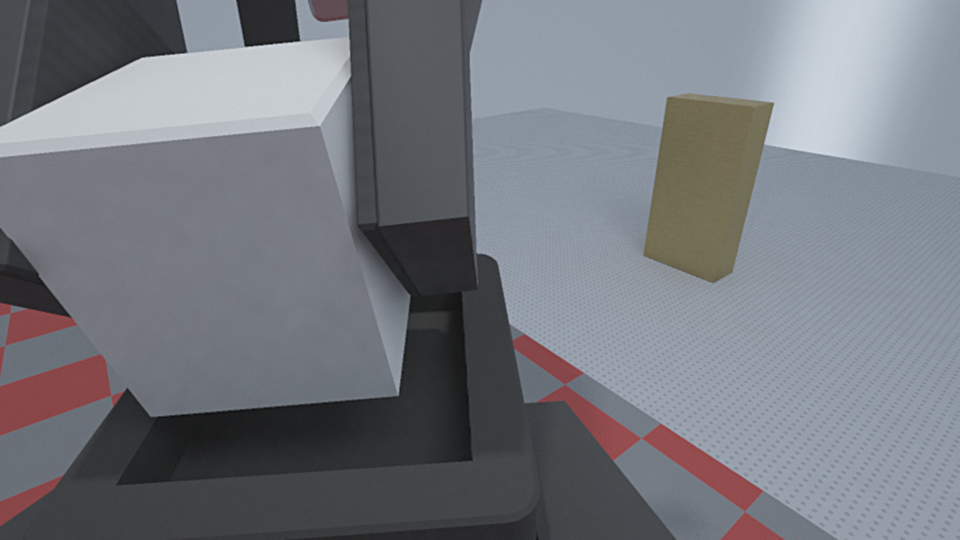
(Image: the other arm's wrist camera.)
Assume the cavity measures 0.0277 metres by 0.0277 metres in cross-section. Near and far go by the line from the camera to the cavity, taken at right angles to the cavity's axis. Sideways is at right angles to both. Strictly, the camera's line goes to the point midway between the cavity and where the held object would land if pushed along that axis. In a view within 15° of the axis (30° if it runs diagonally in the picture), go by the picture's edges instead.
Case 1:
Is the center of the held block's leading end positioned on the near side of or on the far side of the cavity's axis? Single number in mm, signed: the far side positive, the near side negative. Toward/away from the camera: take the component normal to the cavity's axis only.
1
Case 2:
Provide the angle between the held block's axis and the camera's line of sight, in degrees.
52°
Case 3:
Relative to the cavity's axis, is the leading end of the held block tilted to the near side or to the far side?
far side
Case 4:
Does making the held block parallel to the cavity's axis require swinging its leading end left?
yes
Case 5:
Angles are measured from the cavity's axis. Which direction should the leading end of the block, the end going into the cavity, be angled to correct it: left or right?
left
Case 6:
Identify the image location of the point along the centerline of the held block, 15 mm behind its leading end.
(252, 191)
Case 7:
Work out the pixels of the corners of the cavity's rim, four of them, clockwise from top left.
(239, 283), (460, 272), (472, 460), (115, 485)
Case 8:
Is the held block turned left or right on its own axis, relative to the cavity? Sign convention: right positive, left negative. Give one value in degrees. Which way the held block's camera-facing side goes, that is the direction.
-2
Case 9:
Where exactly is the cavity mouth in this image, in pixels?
(330, 353)
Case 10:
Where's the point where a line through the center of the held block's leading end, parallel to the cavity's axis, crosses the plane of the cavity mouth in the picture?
(313, 348)
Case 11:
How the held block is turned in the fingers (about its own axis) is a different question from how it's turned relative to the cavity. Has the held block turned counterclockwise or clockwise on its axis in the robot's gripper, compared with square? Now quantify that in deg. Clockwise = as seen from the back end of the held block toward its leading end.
clockwise, 2°
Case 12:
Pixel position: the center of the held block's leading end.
(306, 324)
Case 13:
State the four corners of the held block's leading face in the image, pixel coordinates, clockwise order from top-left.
(244, 274), (411, 259), (393, 395), (163, 414)
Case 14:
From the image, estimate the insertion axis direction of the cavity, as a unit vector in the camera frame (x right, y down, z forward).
[0.02, 0.84, 0.54]
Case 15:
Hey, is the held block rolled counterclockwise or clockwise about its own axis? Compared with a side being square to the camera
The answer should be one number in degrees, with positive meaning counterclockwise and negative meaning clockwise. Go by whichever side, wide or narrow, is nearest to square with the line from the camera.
-27
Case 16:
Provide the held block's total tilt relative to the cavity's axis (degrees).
6°
